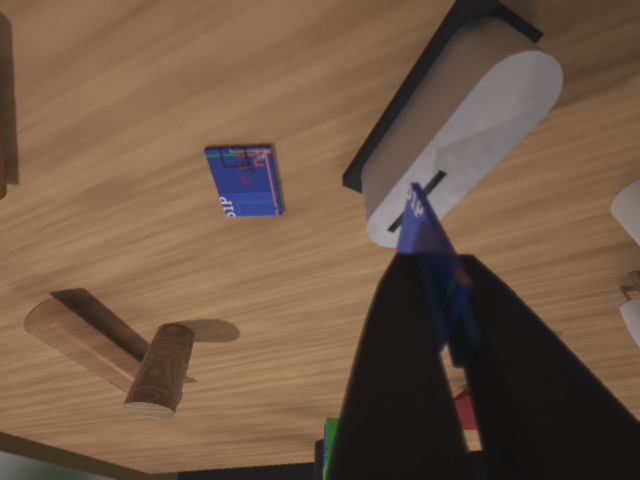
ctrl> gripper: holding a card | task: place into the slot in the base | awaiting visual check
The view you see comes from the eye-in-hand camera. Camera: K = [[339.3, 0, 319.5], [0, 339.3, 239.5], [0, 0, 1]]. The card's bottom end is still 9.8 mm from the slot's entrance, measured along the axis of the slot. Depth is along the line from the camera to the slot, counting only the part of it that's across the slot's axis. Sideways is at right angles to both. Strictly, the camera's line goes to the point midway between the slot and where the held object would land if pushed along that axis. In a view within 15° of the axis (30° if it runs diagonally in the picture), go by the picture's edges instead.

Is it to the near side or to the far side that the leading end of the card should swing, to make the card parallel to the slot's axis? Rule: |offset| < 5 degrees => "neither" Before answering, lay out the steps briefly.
Leading end at (405, 221)
30 mm back along its center line: (445, 318)
If it were straight, that would be at (428, 324)
The difference has a component of 2.2 px to the near side
At about 2.65 px/mm, that's 2.2 / 2.65 = 0.8 mm
Its tail end leans asin(0.8 / 30) = 2° that way, so its leading end points to the far side
So: neither

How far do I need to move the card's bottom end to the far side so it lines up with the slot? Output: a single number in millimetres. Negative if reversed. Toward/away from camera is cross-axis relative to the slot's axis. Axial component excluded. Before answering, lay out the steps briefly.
Leading end at (405, 221), slot at (414, 204)
Gap along the axis ≈ 9.8 mm
Pushed straight in, it lands at (400, 198)
Its miss has a component of 9.6 px to the near side
Scale that way ≈ 2.7 px/mm
Offset = 9.6 / 2.7 = 3.6 mm
So: +3.6

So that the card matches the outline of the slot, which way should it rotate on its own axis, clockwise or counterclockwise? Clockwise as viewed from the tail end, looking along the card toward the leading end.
Clockwise
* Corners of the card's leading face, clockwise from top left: (409, 182), (418, 181), (401, 254), (394, 255)
